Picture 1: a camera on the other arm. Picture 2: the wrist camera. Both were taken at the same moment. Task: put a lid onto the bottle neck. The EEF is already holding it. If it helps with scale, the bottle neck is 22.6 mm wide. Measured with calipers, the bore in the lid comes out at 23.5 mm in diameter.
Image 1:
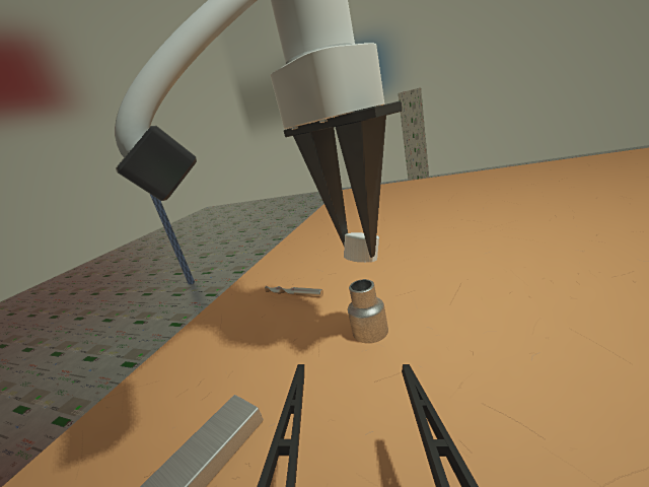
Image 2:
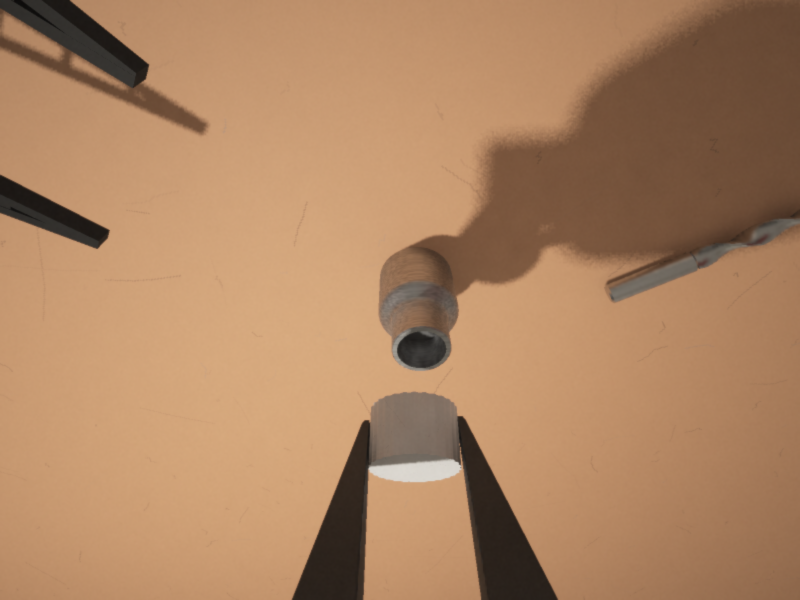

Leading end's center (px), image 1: [360, 257]
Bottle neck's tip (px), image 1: [361, 285]
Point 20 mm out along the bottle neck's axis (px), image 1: [357, 265]
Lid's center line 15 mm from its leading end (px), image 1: [361, 240]
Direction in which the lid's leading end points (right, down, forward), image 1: [-0.04, 0.97, 0.22]
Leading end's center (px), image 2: [413, 410]
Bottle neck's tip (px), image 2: [421, 350]
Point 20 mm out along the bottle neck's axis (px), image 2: [424, 390]
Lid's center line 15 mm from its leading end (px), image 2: [414, 457]
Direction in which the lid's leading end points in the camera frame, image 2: [0.01, -0.79, 0.61]
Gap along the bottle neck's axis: 27.4 mm
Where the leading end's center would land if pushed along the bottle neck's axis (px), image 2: [410, 353]
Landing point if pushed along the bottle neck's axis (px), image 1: [365, 286]
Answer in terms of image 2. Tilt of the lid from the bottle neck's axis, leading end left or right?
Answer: Right
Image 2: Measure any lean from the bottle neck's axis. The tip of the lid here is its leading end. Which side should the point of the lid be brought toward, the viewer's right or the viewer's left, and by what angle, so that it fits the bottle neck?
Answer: The viewer's left, 2°
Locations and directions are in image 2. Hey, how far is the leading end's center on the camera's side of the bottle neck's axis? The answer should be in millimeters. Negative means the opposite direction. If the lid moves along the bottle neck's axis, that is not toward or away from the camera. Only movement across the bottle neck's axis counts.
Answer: -1.3
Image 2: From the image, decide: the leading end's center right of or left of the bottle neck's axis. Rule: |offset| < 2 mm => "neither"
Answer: Left
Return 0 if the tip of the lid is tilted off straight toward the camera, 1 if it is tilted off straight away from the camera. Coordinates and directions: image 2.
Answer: 0
